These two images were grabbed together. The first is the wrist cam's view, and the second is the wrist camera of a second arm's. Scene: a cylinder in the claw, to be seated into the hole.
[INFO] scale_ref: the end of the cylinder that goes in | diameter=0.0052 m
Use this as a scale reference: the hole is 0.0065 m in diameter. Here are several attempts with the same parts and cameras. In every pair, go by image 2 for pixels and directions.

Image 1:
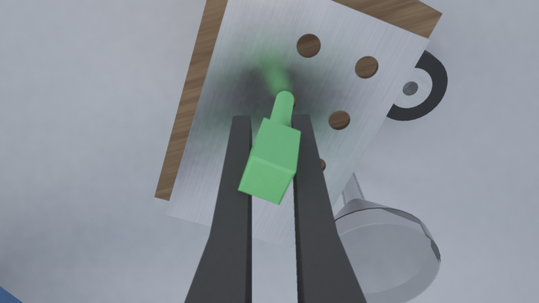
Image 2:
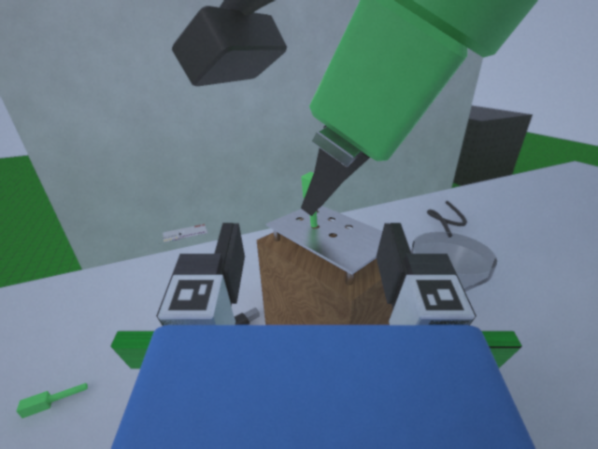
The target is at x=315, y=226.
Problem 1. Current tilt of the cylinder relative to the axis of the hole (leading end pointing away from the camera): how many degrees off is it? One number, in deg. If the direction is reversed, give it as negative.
7
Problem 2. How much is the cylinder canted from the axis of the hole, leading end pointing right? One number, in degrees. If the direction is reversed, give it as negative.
3
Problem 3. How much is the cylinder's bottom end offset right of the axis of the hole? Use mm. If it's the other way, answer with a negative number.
-1.1

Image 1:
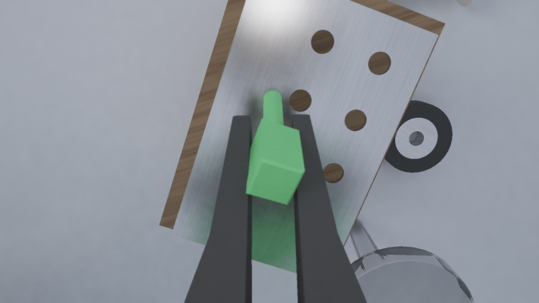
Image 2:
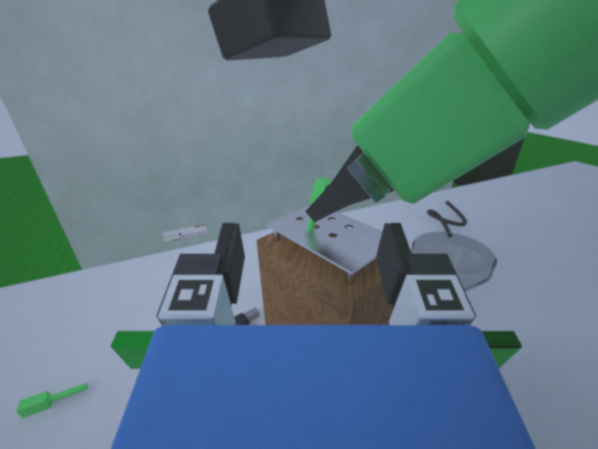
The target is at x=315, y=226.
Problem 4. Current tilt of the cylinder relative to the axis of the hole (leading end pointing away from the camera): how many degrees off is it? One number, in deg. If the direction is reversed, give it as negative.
7
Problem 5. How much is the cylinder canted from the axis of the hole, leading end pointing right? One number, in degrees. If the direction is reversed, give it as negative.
-14
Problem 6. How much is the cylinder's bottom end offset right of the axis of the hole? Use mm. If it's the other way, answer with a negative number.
-4.2

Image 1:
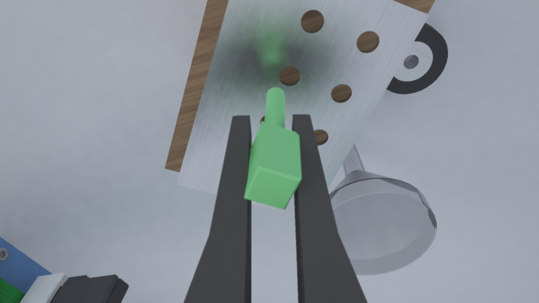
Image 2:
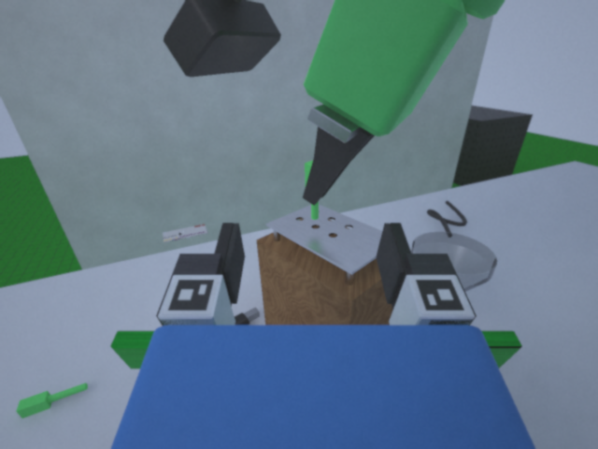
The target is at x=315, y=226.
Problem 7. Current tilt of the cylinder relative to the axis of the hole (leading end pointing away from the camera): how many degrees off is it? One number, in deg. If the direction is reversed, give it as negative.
2
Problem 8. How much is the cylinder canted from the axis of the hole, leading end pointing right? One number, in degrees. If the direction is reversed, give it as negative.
1
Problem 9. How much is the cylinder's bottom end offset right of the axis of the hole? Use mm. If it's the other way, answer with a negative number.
-0.6
